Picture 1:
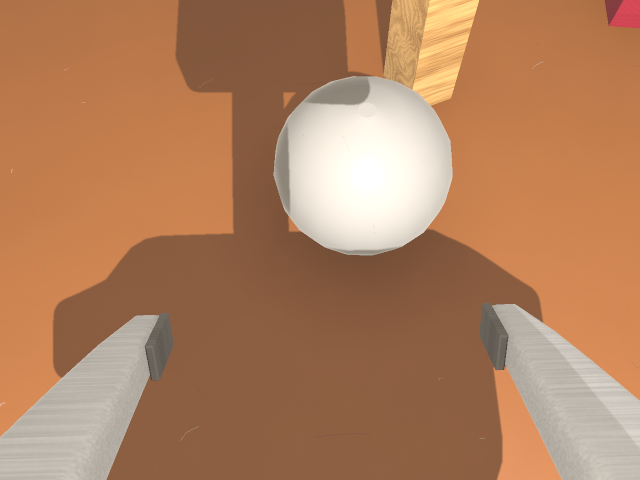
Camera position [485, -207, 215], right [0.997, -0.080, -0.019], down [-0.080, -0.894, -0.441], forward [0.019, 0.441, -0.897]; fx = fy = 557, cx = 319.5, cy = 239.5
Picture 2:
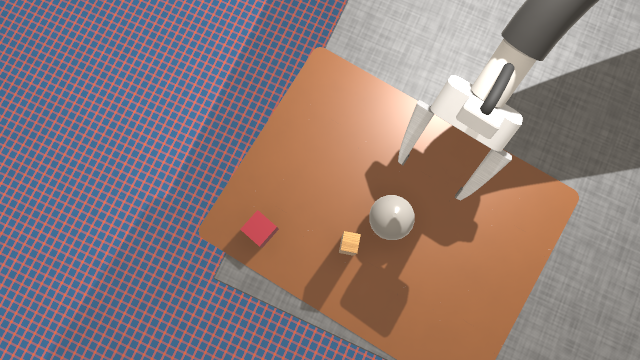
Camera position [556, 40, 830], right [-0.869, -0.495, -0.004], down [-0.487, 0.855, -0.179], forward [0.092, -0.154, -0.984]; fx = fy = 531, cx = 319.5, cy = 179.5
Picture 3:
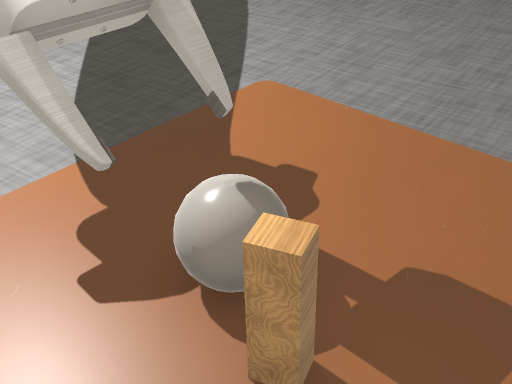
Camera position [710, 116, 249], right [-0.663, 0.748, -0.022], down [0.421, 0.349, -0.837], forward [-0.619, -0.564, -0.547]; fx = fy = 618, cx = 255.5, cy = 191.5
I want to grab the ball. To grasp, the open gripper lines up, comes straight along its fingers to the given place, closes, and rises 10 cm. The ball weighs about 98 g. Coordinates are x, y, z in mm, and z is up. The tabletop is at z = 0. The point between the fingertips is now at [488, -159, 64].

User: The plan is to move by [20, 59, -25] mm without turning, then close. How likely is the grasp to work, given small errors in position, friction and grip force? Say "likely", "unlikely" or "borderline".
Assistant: borderline

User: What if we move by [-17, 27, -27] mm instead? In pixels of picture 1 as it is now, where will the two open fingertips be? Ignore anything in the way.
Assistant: [144, 280] and [395, 272]
